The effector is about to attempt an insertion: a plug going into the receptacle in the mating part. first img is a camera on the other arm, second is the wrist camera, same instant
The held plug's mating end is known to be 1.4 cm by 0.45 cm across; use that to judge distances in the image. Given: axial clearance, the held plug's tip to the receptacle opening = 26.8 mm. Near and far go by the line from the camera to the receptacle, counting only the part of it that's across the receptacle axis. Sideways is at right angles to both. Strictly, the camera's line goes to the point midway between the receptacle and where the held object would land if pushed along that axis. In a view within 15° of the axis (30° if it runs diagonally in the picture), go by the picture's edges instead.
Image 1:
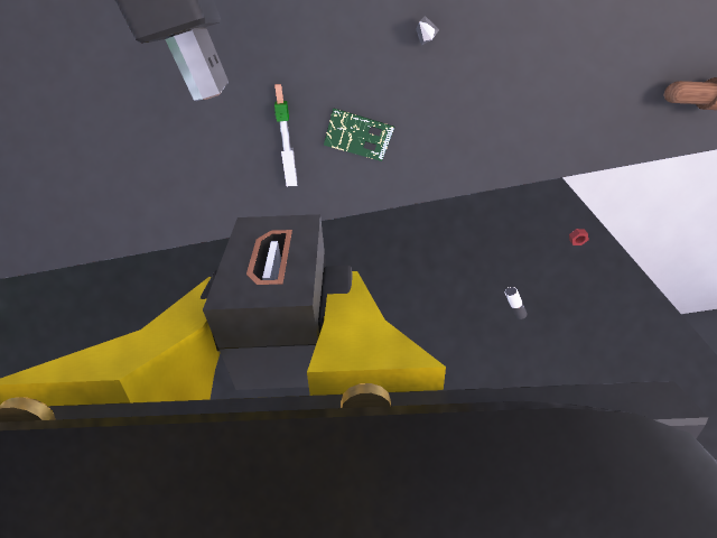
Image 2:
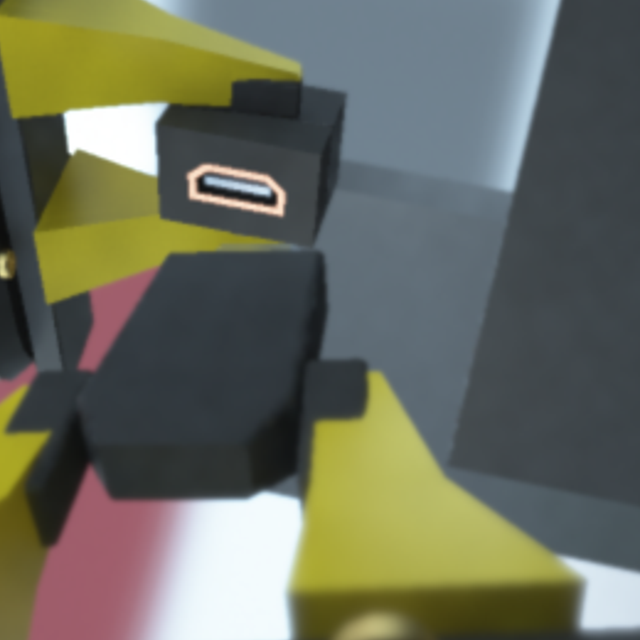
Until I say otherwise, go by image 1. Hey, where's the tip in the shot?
(212, 92)

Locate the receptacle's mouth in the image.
(269, 255)

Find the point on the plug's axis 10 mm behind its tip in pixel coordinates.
(182, 24)

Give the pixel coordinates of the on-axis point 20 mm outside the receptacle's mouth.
(247, 156)

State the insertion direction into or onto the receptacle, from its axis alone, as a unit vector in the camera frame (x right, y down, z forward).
[0.03, 0.76, 0.65]

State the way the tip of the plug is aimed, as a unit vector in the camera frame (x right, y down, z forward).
[0.25, 0.79, 0.56]

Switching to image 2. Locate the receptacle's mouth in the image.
(236, 188)

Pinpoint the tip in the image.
(258, 258)

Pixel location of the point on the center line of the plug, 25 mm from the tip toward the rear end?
(227, 340)

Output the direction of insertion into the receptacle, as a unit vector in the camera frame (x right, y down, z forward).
[0.16, -0.68, 0.72]

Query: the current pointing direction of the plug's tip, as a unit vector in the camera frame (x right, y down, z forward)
[0.04, -0.52, 0.86]

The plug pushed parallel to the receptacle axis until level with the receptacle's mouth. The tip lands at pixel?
(300, 165)

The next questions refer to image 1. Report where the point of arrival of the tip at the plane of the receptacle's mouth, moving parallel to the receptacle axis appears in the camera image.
(246, 225)

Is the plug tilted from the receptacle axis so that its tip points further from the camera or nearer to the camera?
nearer

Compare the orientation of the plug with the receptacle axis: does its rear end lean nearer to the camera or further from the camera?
further

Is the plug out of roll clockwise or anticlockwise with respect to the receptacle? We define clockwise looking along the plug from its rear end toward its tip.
anticlockwise

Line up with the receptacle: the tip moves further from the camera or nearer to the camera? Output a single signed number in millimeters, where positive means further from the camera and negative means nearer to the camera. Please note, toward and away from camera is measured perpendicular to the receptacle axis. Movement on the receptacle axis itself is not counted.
-12.0

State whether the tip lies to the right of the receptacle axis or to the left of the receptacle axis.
left

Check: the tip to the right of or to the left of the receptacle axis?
left

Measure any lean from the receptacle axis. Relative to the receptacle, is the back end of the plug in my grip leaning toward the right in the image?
No
